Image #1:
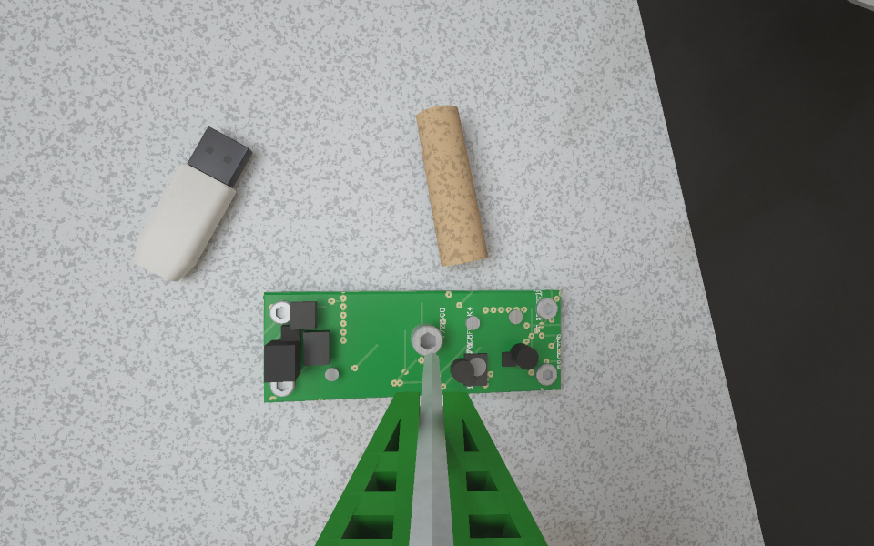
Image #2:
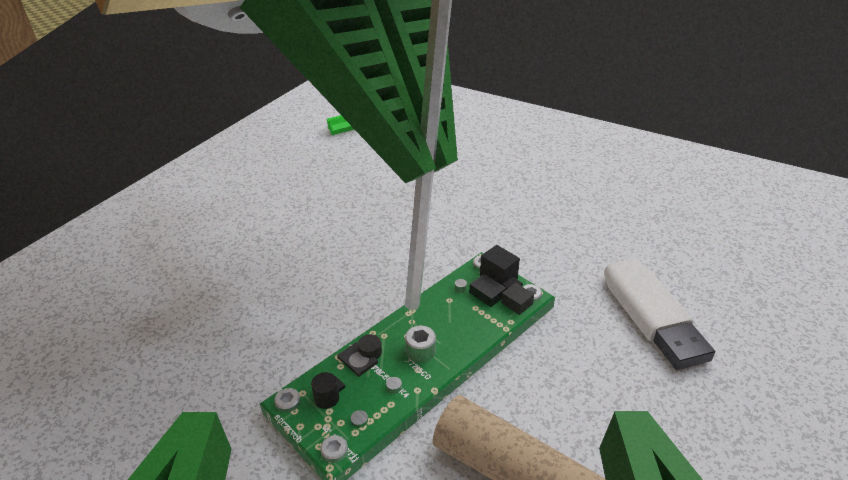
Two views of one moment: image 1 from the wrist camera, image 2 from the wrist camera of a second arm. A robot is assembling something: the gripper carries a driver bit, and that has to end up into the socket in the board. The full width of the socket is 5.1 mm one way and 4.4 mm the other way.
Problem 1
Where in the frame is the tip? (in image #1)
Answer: [431, 359]
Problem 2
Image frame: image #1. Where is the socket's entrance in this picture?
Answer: [427, 341]
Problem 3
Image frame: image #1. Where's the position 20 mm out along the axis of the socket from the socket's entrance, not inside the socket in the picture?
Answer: [438, 356]
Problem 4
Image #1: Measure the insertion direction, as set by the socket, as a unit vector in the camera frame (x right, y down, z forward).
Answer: [-0.15, -0.02, 0.99]
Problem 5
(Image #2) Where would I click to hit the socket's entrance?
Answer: [420, 336]
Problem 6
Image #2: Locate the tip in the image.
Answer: [412, 306]
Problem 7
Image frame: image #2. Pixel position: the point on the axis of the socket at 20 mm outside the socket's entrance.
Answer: [419, 284]
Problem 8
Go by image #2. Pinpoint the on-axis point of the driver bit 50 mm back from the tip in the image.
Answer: [428, 138]
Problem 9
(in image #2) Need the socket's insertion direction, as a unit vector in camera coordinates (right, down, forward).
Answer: [0.01, 0.78, 0.63]
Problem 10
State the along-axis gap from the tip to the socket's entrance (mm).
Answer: 9 mm
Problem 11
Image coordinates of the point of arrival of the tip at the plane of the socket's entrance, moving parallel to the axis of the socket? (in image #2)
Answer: [413, 329]
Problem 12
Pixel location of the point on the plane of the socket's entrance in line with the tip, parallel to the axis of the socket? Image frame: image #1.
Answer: [427, 352]
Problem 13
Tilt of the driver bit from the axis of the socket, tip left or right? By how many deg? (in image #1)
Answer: right, 8°
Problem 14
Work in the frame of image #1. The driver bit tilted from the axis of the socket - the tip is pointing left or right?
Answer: right
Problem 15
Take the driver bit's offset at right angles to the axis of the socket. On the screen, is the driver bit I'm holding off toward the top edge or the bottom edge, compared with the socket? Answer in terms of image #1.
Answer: bottom
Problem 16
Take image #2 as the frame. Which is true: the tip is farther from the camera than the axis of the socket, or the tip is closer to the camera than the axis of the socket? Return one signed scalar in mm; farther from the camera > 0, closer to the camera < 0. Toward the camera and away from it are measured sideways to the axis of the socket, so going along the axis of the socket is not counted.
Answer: 3
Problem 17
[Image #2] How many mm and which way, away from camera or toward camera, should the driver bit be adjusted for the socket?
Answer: 3 mm toward the camera.
